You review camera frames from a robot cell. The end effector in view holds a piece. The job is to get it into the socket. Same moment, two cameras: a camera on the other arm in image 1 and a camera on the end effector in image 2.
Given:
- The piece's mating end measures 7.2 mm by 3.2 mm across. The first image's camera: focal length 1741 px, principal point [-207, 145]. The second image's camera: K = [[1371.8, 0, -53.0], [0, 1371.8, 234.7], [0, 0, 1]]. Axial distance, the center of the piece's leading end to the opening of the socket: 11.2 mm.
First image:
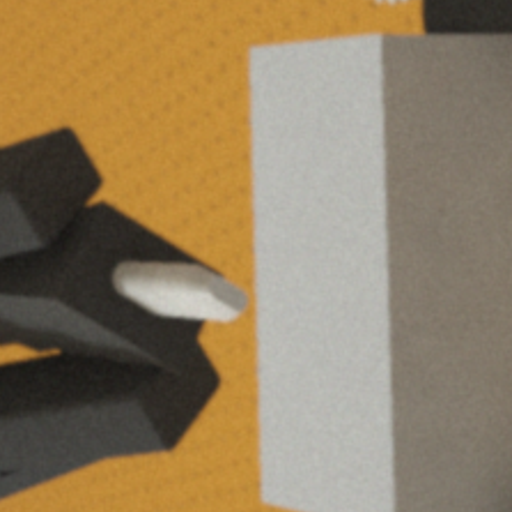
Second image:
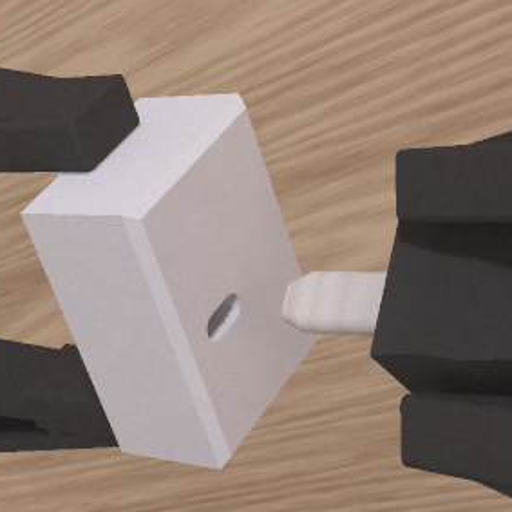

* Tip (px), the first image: [228, 294]
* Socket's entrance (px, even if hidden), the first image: [328, 246]
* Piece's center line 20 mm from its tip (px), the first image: [109, 285]
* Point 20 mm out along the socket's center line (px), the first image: [184, 239]
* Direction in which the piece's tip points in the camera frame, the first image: [0.37, -0.04, -0.93]
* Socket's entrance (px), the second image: [223, 317]
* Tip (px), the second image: [289, 301]
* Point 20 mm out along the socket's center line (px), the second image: [378, 330]
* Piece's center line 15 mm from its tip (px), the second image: [417, 305]
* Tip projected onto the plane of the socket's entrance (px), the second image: [204, 295]
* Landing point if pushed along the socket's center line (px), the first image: [312, 302]

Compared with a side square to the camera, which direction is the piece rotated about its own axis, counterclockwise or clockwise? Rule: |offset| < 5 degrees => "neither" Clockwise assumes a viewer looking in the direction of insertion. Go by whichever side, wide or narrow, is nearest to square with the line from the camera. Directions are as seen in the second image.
Clockwise

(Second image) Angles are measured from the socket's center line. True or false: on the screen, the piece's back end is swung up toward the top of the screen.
True

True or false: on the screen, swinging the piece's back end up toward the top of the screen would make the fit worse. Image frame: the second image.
True

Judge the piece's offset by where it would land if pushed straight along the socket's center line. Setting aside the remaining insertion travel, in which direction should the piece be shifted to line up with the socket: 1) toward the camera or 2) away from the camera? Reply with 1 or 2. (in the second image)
2

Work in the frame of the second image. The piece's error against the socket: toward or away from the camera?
Toward

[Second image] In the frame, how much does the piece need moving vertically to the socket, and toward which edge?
2.4 mm, toward the bottom edge

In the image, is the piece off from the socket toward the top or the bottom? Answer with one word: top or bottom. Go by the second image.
top

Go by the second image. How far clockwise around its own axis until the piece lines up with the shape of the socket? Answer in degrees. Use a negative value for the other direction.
30.1

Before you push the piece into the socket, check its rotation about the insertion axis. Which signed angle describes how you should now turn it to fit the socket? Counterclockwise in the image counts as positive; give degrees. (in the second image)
-30.1°

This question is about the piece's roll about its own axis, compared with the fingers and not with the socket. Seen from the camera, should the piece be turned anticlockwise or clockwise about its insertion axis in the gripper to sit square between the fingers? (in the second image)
Anticlockwise

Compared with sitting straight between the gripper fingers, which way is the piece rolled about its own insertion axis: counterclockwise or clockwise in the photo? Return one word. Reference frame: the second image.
clockwise

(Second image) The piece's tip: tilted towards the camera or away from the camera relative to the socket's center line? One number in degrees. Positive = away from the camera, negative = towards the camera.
-1.1

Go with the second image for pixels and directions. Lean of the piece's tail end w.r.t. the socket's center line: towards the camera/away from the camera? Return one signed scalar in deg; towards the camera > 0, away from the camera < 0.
-1.1

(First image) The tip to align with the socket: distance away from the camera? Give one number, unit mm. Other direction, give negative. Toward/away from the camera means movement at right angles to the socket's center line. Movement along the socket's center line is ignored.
1.4

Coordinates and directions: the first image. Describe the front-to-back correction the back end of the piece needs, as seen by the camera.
Leaning toward the camera

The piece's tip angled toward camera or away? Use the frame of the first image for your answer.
toward
